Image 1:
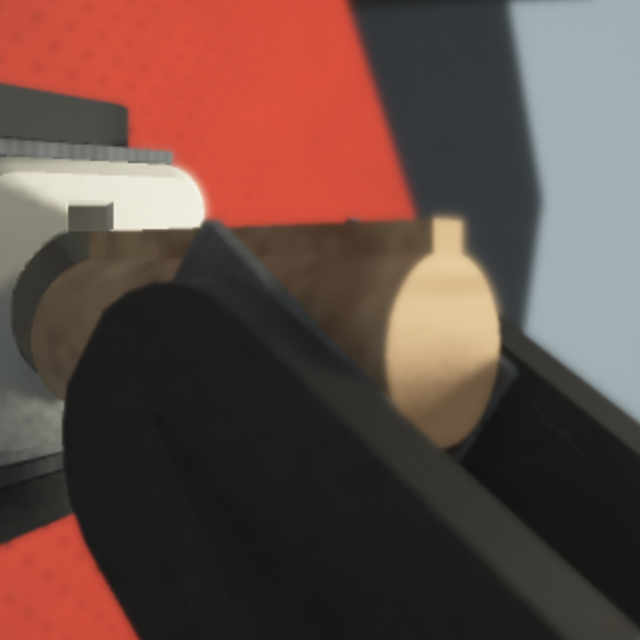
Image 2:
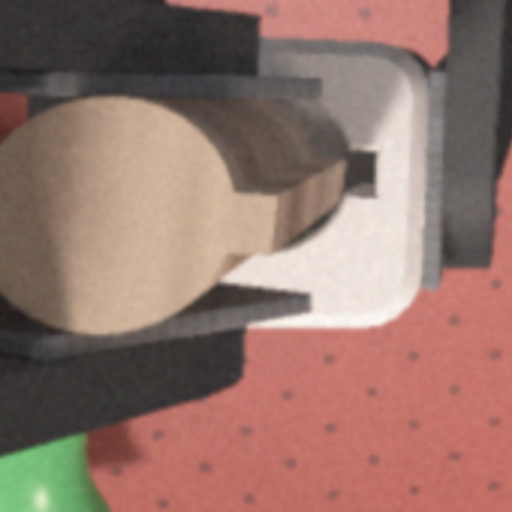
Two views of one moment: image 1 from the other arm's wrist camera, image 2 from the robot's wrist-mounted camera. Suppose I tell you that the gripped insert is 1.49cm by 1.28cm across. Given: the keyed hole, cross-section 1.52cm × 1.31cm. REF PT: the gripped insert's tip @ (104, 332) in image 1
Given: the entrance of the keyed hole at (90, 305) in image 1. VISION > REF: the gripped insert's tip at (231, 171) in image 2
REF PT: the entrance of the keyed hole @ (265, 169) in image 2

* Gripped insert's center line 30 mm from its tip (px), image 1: (383, 344)
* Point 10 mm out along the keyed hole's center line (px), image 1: (169, 311)
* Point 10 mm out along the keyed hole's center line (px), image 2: (237, 178)
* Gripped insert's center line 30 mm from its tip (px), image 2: (133, 206)
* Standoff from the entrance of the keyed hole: 2 mm
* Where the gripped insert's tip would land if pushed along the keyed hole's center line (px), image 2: (236, 170)
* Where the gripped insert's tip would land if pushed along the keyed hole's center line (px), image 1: (91, 330)

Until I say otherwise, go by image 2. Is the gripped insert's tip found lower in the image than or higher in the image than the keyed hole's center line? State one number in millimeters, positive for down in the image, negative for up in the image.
0

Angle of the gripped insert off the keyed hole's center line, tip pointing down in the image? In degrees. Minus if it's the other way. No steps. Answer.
0

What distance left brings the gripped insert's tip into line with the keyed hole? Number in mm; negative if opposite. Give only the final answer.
-2

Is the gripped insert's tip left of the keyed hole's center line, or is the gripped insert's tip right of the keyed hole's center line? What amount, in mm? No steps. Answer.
Left, 2 mm

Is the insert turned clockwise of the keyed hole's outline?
Yes.

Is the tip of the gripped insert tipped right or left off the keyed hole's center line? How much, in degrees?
Left, 2 degrees

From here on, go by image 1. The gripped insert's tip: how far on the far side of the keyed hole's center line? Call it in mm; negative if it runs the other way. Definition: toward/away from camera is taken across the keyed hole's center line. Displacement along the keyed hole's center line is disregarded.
0
